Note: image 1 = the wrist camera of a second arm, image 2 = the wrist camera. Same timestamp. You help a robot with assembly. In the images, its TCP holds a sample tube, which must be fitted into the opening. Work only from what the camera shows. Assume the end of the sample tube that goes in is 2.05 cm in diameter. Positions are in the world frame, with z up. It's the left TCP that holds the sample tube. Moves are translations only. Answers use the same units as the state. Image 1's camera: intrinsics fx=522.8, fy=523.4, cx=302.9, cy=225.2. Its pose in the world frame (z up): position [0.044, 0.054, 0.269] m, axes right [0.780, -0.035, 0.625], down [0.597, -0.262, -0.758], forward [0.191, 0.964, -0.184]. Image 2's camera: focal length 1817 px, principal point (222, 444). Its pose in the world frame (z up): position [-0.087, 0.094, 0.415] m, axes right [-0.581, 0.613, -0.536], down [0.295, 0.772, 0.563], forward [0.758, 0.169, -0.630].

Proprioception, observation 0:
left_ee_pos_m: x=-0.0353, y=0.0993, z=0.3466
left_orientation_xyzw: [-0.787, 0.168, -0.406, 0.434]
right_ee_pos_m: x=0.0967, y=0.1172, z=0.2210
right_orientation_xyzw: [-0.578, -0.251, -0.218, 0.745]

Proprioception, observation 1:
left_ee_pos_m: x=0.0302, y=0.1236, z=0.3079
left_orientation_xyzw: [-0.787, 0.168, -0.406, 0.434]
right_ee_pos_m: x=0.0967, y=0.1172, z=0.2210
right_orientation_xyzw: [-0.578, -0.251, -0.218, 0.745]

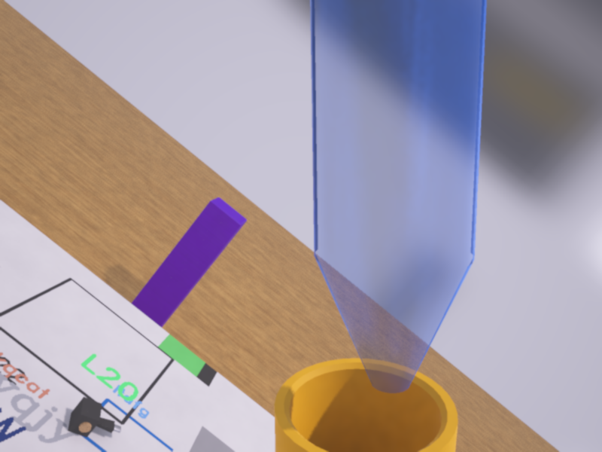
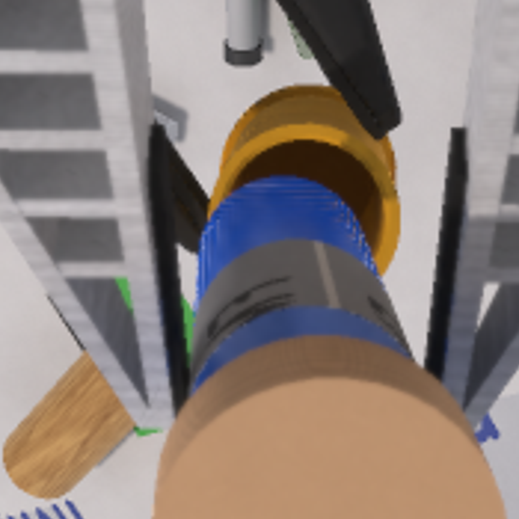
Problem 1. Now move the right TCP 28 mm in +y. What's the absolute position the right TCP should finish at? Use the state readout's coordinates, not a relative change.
x=0.0967, y=0.1452, z=0.2210
